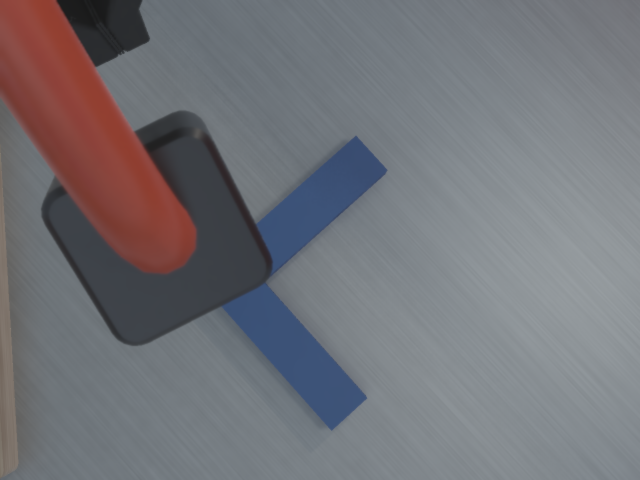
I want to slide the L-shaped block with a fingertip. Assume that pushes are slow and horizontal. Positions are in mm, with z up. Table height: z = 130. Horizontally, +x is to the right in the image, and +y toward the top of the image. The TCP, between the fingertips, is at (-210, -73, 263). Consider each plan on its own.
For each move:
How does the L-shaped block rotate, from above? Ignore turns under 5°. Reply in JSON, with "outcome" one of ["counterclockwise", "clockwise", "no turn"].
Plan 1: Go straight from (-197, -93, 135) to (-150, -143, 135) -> {"outcome": "clockwise"}
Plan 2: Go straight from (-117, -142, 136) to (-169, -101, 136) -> {"outcome": "counterclockwise"}
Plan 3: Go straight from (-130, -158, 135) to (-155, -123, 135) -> {"outcome": "counterclockwise"}
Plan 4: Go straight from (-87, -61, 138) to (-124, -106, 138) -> {"outcome": "no turn"}
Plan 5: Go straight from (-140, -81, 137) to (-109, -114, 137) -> {"outcome": "clockwise"}
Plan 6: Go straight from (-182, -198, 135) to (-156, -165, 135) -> {"outcome": "no turn"}
